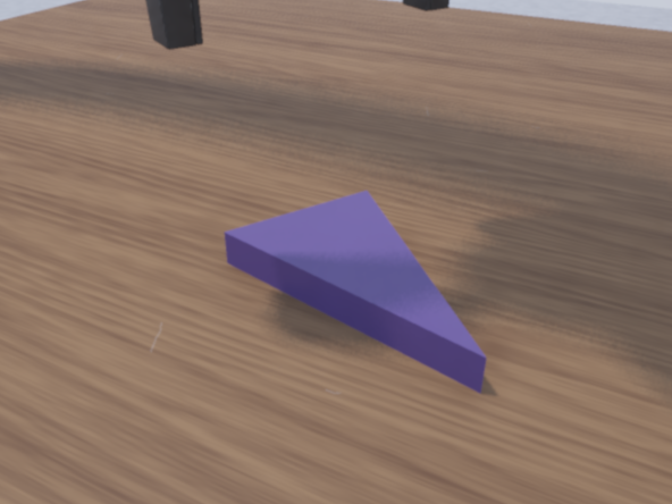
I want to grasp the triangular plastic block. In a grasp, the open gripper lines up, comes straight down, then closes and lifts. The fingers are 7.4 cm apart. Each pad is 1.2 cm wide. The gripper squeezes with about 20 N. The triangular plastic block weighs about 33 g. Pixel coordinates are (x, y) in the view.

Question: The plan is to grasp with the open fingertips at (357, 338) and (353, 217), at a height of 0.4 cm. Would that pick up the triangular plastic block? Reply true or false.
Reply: false
